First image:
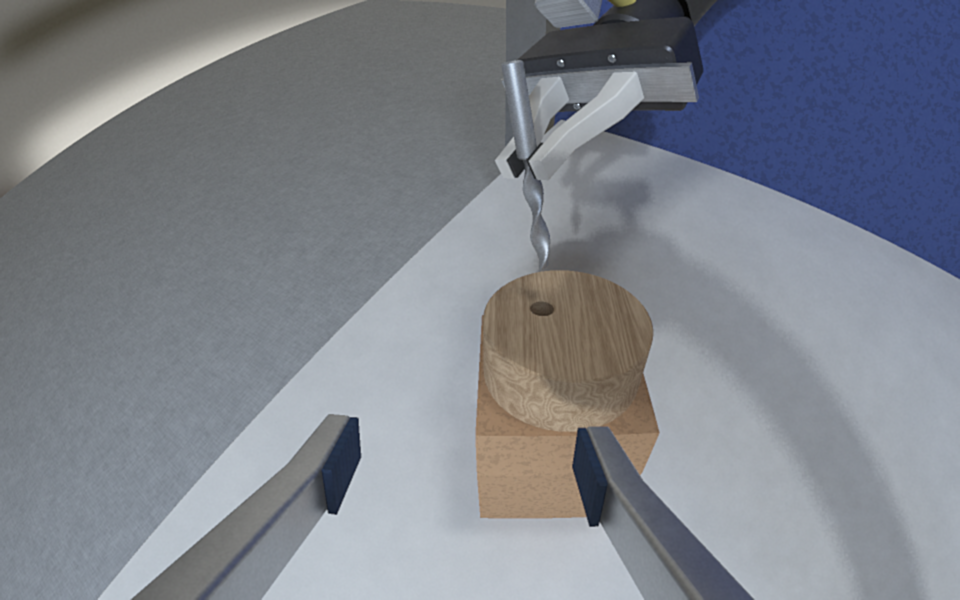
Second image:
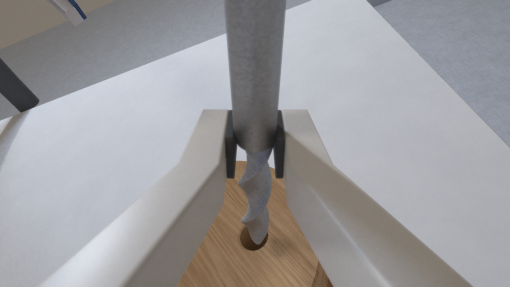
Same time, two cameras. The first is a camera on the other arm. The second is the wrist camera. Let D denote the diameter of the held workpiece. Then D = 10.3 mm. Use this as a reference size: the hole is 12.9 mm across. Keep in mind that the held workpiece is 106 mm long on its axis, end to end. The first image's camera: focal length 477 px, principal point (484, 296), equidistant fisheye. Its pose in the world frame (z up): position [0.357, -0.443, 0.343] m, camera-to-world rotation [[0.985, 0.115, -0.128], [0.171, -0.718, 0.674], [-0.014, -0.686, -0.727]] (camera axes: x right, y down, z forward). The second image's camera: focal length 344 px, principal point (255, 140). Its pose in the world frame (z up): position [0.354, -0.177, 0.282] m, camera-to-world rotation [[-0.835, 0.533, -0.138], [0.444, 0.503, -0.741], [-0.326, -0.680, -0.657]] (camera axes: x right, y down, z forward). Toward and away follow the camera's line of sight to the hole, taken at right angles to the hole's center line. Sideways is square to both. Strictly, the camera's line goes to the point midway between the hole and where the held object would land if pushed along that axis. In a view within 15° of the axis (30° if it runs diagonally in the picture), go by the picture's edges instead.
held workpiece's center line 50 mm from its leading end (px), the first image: (530, 173)

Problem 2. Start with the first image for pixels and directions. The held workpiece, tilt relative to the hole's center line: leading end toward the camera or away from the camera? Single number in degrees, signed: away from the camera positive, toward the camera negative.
-7

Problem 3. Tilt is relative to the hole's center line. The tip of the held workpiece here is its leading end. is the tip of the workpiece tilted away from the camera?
no
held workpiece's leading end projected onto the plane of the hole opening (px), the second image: (266, 251)

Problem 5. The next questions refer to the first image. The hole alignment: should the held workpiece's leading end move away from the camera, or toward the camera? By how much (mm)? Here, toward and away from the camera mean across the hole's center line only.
toward, 9.4 mm

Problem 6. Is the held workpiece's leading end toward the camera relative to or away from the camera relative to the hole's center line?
away
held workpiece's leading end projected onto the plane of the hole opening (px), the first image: (541, 297)
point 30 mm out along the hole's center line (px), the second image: (235, 205)
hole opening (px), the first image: (542, 307)
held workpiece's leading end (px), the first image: (544, 265)
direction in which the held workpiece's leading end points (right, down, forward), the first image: [0.18, 0.87, 0.46]

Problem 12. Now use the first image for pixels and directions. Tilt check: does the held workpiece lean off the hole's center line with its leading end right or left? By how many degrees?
right, 11°

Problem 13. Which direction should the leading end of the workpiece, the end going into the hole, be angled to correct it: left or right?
left
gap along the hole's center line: 21.0 mm
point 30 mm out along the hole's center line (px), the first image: (545, 260)
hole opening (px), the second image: (253, 235)
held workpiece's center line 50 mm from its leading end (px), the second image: (255, 156)
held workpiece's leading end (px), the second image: (255, 232)

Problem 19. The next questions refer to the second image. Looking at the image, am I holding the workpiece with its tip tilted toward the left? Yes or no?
Yes

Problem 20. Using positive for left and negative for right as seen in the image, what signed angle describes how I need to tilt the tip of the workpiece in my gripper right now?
-11°
